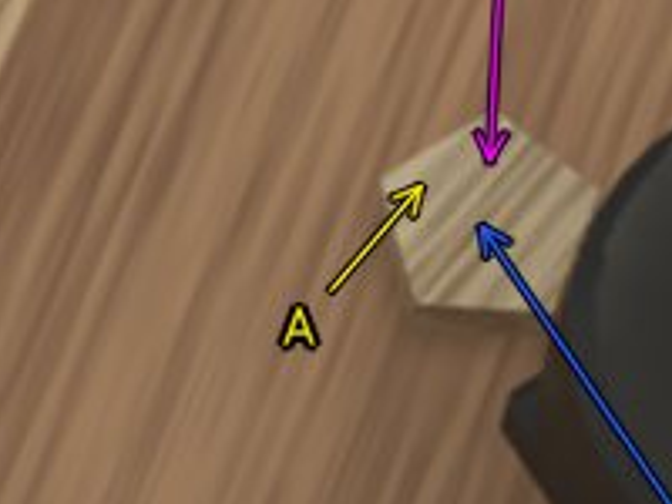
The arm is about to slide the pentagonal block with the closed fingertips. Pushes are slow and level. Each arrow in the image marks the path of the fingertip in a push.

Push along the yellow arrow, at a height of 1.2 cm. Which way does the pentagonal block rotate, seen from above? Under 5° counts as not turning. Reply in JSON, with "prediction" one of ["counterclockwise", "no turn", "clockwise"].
{"prediction": "clockwise"}
